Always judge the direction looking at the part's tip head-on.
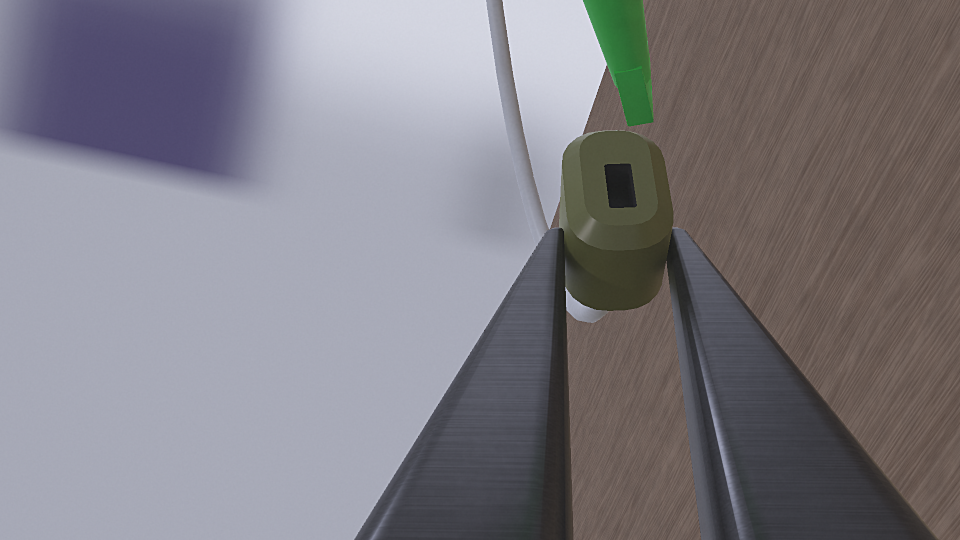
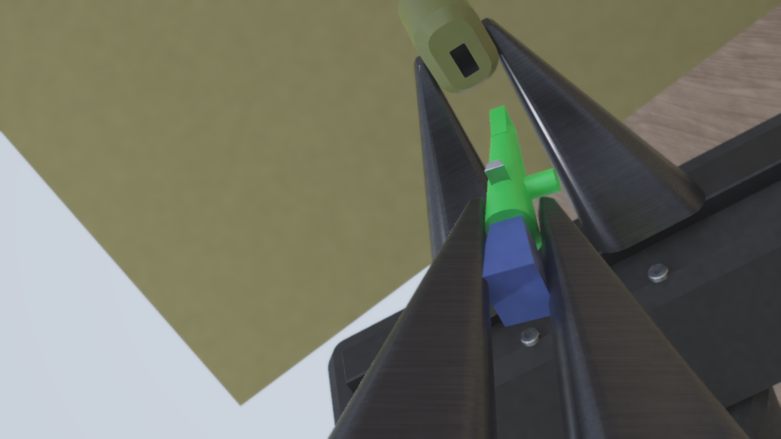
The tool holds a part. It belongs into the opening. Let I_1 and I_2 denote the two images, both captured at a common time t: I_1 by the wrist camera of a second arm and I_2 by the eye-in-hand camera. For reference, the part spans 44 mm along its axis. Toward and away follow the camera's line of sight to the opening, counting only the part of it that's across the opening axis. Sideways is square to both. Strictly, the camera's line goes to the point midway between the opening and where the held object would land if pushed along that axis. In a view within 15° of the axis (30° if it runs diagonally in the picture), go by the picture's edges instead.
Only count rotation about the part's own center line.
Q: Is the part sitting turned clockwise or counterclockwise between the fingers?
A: clockwise

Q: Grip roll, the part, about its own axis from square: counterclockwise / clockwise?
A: clockwise
